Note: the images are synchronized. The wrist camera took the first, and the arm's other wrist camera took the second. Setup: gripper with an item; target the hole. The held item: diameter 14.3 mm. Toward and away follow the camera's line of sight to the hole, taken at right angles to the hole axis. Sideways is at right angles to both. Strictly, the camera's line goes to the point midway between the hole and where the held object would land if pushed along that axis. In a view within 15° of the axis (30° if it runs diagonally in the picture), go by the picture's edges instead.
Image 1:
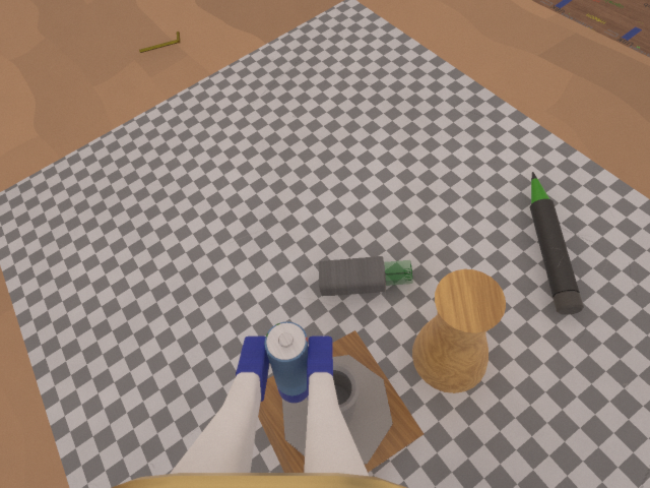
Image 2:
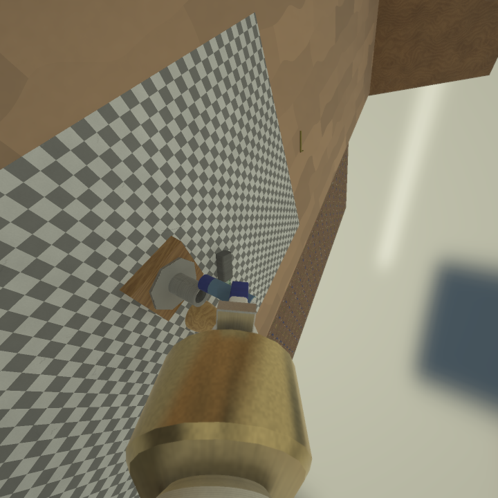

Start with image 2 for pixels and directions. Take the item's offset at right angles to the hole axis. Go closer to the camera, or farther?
Farther.
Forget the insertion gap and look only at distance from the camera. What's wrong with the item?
Too close to the camera.
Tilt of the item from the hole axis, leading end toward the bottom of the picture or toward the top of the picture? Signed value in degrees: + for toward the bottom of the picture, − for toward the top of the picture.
0
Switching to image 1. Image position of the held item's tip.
[294, 386]
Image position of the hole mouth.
[334, 386]
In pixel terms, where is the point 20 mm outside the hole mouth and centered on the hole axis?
[335, 370]
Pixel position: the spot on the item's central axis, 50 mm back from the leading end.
[286, 340]
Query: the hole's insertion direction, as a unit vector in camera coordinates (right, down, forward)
[0.00, 0.57, 0.82]
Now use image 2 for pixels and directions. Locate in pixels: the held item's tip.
[203, 281]
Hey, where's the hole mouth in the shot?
[202, 296]
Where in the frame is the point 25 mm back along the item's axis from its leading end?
[226, 292]
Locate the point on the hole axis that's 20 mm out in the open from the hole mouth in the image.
[219, 304]
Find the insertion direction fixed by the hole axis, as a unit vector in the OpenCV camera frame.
[-0.87, -0.30, 0.39]
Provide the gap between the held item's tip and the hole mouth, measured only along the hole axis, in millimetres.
1.3 mm
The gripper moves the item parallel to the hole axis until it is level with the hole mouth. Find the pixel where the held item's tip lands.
[202, 281]
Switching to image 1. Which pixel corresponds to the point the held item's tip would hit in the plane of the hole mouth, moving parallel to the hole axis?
[294, 387]
